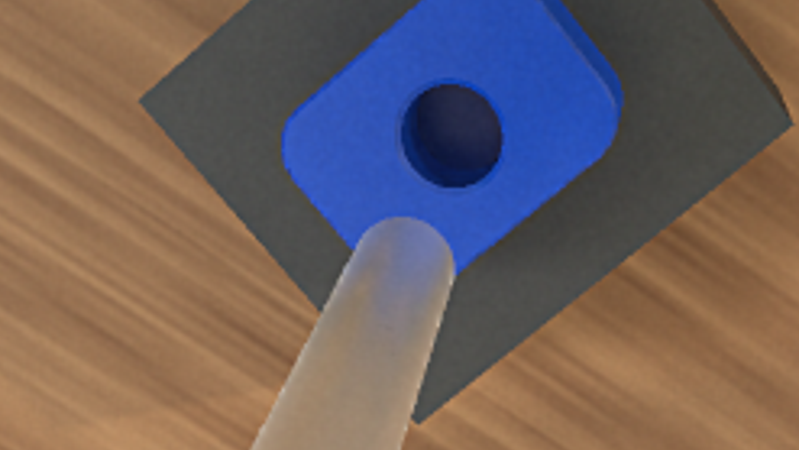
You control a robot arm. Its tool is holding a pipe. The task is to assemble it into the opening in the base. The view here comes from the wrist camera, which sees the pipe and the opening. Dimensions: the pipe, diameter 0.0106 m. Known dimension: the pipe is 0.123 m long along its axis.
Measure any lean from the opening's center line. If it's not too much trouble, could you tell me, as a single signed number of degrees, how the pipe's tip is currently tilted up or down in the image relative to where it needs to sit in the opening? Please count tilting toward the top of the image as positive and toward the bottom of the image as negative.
+3°

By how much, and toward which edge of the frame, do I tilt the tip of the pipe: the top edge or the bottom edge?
3° toward the bottom edge

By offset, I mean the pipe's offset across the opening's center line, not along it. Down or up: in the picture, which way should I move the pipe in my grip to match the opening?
up

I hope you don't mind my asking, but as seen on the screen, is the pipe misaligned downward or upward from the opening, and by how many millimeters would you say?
Downward, 8.1 mm

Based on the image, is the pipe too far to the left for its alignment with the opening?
Yes

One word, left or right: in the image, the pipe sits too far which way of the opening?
left
